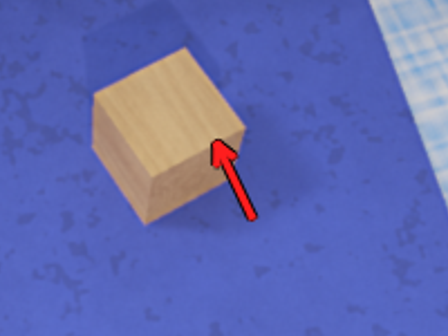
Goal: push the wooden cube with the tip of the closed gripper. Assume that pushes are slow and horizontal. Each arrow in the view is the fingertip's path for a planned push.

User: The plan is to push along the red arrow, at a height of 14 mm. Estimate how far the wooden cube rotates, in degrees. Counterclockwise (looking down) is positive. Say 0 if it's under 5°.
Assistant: 18
